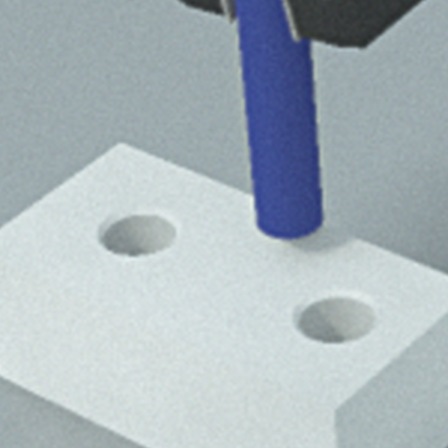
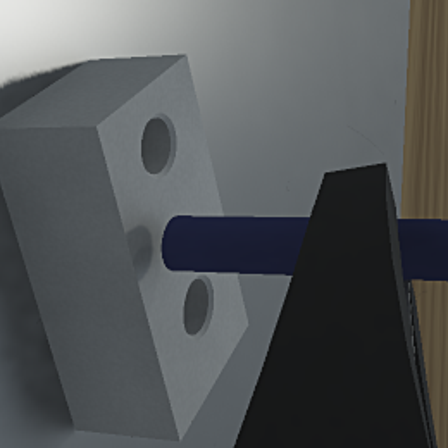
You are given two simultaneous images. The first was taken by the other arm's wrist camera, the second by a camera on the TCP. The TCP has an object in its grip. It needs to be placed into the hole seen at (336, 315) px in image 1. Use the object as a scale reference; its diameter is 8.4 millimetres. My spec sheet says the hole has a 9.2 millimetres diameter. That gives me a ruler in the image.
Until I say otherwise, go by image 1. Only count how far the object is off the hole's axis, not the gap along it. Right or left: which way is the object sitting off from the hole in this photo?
left
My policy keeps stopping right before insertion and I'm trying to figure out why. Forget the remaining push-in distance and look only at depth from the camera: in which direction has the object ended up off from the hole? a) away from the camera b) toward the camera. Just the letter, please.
a
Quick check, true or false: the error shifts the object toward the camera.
False
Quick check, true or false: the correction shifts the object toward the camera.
True
